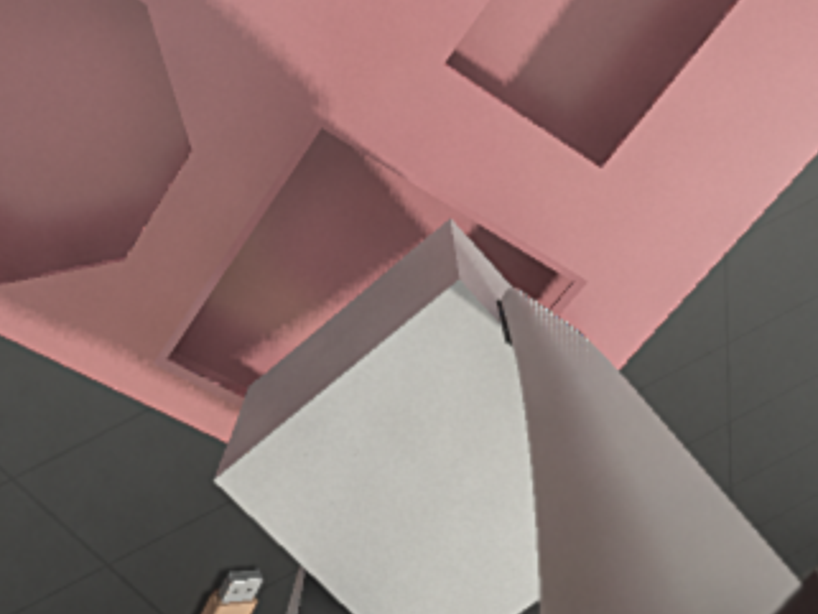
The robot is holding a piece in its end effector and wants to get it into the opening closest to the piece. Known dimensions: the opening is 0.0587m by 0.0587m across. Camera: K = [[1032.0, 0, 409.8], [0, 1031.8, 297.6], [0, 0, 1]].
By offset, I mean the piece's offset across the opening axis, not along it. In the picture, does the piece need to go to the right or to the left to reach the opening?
It needs to go to the left.
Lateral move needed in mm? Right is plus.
-12 mm
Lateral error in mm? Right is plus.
12 mm
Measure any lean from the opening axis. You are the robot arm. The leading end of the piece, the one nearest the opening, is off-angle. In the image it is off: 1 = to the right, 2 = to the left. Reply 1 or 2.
1
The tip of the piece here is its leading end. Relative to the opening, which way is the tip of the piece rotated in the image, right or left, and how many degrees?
Right, 2 degrees
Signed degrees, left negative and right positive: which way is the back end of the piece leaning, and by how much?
-2°
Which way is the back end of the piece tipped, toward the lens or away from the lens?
Toward the lens
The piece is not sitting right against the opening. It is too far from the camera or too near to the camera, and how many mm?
Too far from the camera, by 10 mm.
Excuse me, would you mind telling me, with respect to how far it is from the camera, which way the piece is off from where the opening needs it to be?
Too far from the camera
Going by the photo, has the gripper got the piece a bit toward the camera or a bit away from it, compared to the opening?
A bit away from the camera, 10 mm.
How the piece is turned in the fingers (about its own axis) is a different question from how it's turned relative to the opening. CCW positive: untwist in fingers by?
+15°
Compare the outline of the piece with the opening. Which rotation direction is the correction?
Counterclockwise
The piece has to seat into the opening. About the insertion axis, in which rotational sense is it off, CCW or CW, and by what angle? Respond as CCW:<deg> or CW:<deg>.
CW:15
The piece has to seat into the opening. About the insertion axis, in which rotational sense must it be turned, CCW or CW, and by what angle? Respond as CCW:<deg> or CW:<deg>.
CCW:15
